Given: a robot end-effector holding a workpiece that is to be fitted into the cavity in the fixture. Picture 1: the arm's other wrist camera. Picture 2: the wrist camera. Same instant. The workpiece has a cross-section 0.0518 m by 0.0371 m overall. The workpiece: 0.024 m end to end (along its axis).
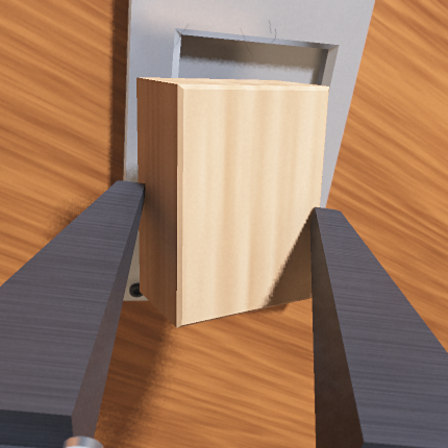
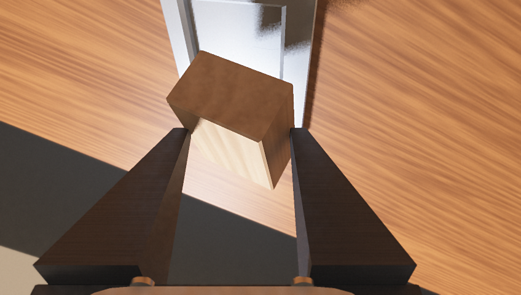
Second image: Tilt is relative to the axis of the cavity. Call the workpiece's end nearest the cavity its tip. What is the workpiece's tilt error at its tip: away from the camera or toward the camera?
The tip is off by 21° toward the camera.
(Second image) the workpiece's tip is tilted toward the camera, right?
yes
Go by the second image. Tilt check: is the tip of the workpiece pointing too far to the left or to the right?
right
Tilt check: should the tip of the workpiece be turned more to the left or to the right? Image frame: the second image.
left
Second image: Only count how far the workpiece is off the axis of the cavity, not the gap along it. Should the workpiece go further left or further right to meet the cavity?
left
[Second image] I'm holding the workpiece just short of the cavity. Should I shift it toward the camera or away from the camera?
I should shift it away from the camera.
